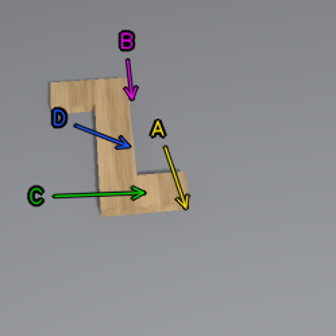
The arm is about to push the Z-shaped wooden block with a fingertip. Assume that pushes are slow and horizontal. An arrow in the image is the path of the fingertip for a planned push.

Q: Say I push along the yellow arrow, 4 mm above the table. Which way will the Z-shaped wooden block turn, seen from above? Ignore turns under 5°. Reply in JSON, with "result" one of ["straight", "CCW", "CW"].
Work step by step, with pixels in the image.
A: The push goes from (165, 147) to (185, 207).
In the image, it goes mostly down.
The center of mass is at (115, 141).
The push's line passes right of the center of mass.
Pushing down, right of the center of mass, turns it clockwise.
Answer: {"result": "CW"}
